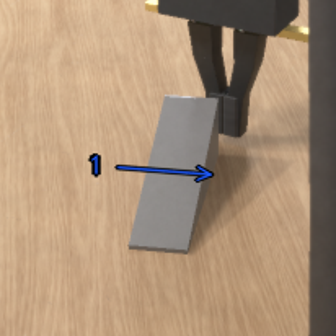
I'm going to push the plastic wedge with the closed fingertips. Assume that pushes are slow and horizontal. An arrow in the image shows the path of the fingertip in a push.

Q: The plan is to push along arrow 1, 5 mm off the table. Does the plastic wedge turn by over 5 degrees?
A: Yes.
